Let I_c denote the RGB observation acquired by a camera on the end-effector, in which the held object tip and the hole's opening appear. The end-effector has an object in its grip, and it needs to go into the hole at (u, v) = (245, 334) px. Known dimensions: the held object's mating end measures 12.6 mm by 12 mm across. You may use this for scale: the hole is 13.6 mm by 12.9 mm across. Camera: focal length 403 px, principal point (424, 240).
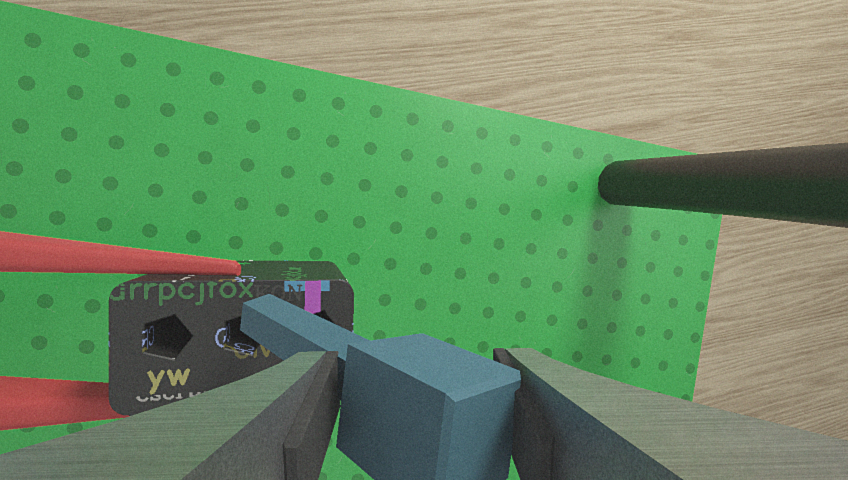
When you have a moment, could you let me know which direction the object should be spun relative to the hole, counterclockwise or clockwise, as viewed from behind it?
Counterclockwise
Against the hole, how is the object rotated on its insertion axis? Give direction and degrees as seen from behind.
Clockwise 5°
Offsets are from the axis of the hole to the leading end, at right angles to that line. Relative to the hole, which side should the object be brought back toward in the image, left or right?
Left
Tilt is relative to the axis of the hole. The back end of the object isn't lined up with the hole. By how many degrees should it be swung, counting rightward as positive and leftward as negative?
-28°
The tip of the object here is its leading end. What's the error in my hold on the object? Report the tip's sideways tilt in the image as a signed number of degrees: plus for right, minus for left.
-28°
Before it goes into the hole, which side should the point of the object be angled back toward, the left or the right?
It should be angled back toward the right.
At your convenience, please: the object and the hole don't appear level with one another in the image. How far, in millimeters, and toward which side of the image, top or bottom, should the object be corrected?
Toward the bottom, 8.5 mm
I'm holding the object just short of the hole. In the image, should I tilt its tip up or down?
Down
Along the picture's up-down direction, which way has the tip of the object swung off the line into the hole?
Upward
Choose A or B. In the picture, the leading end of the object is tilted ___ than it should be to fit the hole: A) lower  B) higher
B
